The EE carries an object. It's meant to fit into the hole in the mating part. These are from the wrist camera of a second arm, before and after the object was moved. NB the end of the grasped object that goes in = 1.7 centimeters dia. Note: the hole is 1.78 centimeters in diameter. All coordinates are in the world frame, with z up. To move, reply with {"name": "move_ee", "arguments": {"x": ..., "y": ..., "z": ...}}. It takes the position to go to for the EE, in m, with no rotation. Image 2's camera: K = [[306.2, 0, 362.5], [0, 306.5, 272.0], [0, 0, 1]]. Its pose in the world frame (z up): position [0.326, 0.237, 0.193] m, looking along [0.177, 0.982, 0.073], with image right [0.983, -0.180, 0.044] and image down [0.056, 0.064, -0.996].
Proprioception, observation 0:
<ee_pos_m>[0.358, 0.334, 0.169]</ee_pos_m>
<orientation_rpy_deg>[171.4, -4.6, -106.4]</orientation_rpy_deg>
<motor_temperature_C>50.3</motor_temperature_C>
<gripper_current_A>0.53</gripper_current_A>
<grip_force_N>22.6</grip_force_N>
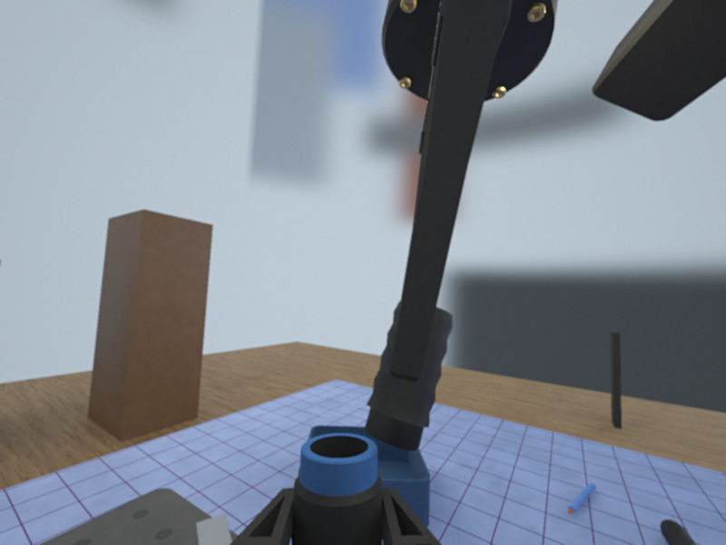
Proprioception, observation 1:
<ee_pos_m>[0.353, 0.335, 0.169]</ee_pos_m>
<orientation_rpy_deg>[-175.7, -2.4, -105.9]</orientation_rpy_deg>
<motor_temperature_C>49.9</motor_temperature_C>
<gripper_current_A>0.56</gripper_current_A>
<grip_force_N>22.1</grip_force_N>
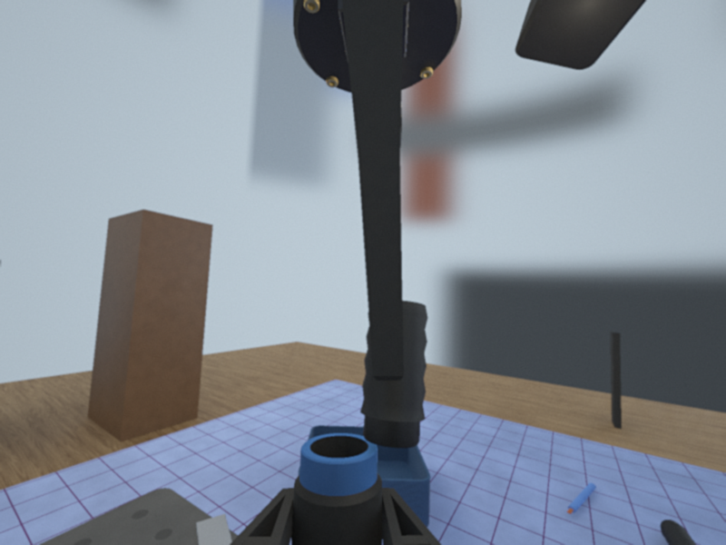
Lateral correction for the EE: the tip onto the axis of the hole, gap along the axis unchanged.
{"name": "move_ee", "arguments": {"x": 0.338, "y": 0.339, "z": 0.168}}

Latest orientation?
[-175.7, -2.4, -105.9]

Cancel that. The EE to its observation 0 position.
{"name": "move_ee", "arguments": {"x": 0.358, "y": 0.334, "z": 0.169}}
